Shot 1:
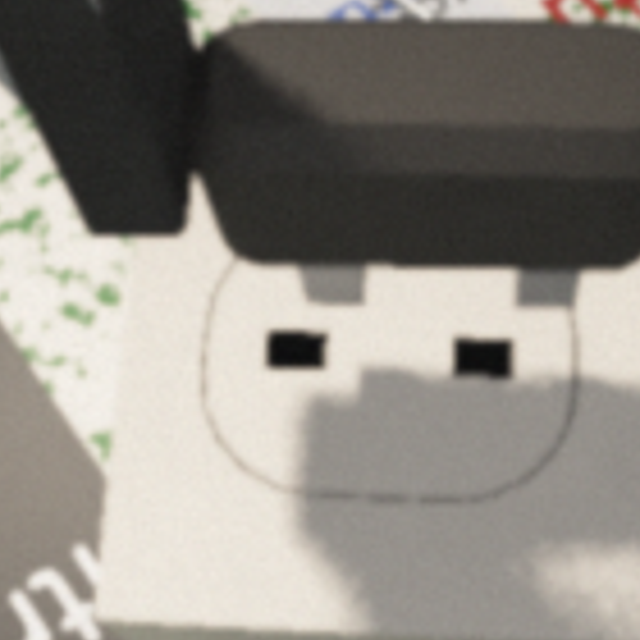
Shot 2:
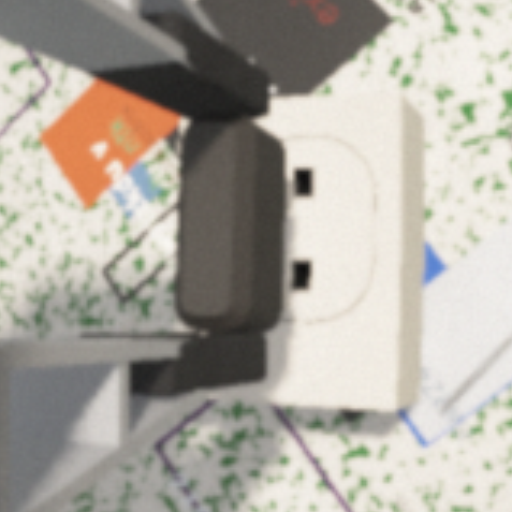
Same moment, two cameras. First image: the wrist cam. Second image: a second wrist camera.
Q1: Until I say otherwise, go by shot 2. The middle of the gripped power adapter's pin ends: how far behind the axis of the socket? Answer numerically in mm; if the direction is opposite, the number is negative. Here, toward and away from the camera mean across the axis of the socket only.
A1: -3

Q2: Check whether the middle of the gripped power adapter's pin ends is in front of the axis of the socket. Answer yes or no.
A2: Yes

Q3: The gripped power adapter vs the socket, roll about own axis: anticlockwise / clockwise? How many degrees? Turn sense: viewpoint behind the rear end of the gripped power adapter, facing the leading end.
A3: Anticlockwise, 0.7°

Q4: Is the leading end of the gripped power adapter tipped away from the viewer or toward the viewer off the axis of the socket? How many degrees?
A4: 0.0°

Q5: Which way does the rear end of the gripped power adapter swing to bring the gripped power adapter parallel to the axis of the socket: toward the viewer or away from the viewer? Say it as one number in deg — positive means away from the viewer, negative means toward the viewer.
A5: 0.0

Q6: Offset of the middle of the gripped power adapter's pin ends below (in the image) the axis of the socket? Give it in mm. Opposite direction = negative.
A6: 5

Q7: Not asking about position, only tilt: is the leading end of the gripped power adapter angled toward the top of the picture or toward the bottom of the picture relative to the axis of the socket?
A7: Down
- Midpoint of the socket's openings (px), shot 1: (389, 353)
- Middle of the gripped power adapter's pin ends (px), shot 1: (440, 291)
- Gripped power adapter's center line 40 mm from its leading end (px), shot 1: (433, 84)
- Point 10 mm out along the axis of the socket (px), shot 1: (388, 321)
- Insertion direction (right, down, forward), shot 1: [0.02, 0.22, 0.98]
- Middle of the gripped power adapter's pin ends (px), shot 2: (284, 246)
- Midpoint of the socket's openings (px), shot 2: (302, 228)
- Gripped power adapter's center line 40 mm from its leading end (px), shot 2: (211, 218)
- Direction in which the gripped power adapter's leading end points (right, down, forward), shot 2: [0.39, 0.07, 0.92]
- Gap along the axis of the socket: 16 mm
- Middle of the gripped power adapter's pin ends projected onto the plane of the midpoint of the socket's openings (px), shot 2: (307, 251)
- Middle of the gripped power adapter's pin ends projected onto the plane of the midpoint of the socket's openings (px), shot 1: (436, 344)

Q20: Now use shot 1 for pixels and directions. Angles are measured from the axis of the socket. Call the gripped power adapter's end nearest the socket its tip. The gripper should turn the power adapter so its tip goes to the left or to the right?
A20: So the tip goes to the left.
